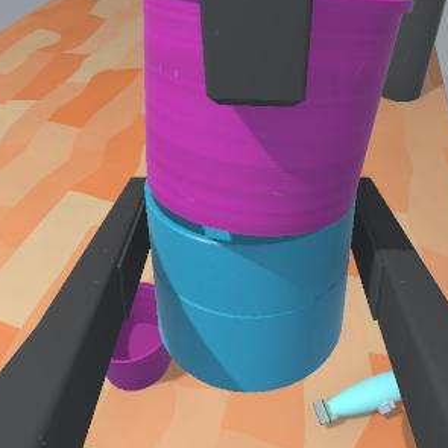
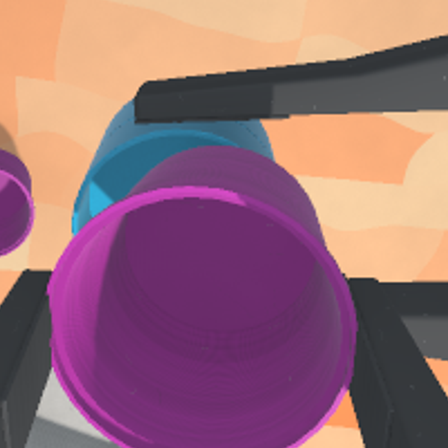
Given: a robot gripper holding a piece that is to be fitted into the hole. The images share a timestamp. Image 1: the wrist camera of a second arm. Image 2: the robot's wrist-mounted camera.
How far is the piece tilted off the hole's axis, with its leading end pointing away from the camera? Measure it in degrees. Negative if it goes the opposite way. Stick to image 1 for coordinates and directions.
-6
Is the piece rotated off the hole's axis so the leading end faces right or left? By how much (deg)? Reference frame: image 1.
6° left
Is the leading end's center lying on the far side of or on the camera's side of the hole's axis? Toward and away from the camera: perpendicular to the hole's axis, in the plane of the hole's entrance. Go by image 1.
camera's side
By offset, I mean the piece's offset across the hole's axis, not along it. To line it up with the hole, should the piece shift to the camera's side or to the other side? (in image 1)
the other side
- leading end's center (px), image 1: (251, 176)
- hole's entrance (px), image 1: (250, 175)
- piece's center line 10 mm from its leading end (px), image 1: (255, 136)
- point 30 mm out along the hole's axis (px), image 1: (251, 61)
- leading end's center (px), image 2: (219, 242)
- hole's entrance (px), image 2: (180, 232)
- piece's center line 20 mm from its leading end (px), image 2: (210, 279)
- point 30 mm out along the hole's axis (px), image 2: (174, 302)
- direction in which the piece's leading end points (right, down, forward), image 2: [0.12, -0.26, 0.96]
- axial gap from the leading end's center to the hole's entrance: 6 mm
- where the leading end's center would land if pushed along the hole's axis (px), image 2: (219, 231)
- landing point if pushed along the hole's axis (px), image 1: (251, 197)
